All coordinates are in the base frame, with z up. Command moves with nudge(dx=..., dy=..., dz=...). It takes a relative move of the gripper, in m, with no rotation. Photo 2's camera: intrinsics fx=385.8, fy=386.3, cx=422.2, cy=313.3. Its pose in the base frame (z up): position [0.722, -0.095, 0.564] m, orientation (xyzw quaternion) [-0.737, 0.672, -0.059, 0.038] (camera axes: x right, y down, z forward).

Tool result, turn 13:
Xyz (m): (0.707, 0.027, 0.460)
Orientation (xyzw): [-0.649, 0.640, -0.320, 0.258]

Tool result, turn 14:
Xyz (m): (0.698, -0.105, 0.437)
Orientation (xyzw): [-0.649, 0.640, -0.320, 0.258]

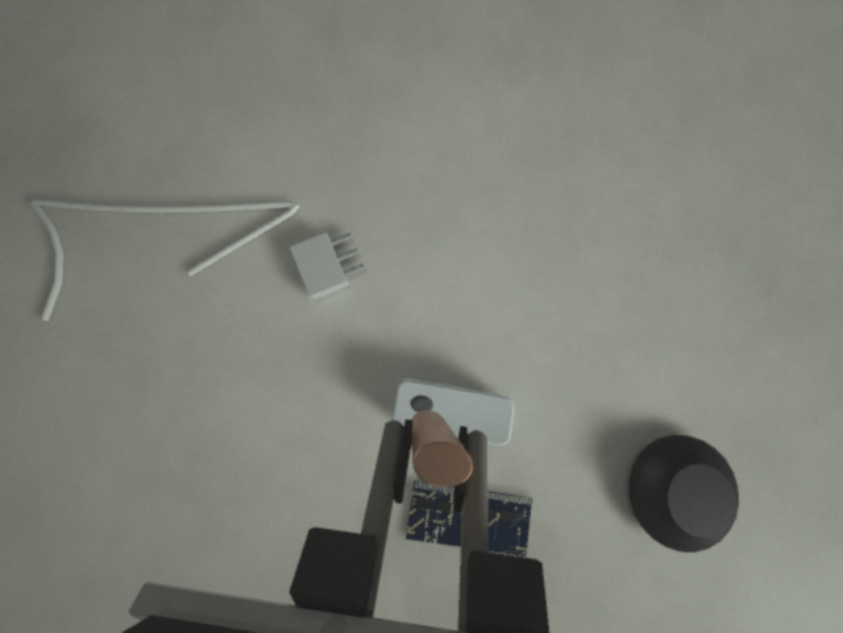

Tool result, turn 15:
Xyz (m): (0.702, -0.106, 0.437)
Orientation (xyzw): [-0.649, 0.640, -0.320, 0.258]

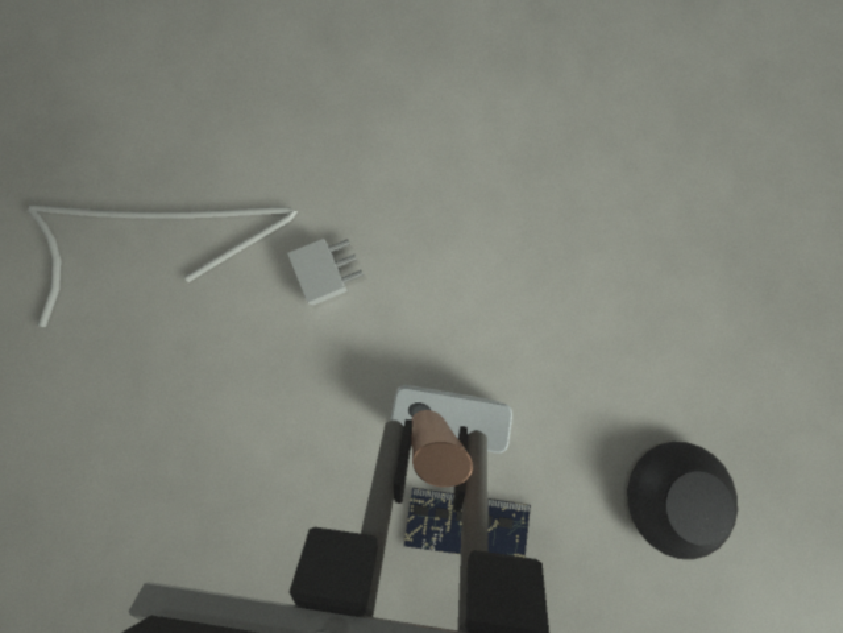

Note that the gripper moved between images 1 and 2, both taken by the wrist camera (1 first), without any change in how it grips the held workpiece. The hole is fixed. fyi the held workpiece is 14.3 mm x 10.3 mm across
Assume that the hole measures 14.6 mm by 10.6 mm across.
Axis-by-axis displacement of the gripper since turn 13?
(-0.005, -0.133, -0.023)
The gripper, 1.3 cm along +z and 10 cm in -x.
nudge(dx=-0.100, dy=0.000, dz=0.013)
